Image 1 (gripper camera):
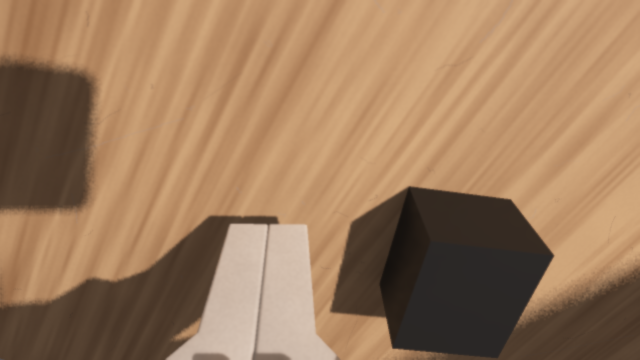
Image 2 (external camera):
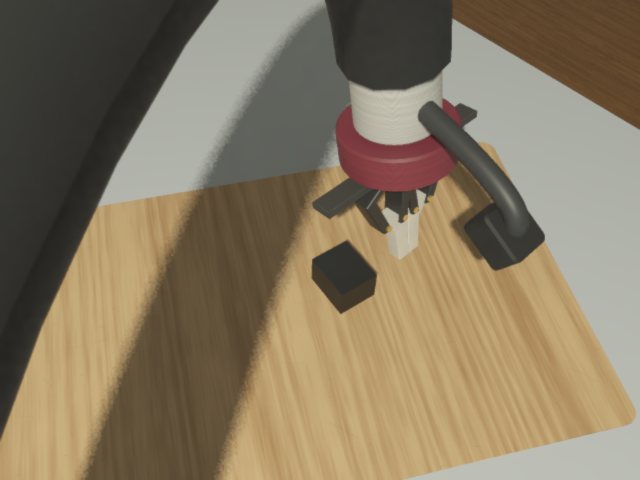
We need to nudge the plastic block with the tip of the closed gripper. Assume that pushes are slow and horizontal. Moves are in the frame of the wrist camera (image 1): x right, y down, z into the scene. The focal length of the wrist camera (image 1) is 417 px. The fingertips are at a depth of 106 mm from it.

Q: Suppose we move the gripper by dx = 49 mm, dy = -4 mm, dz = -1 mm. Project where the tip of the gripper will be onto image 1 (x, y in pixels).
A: (466, 223)

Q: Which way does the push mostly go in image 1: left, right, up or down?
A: right

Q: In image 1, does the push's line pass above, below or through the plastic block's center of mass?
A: Above it

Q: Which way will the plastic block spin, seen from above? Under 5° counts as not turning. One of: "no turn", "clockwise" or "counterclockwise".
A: clockwise

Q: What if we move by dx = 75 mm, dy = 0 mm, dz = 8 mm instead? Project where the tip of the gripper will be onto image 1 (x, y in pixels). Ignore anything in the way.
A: (547, 235)

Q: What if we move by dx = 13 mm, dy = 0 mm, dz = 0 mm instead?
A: (322, 239)

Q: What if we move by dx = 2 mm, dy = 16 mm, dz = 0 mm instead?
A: (277, 302)

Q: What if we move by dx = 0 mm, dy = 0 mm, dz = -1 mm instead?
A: (268, 239)

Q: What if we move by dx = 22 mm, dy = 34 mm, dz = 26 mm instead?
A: (349, 336)
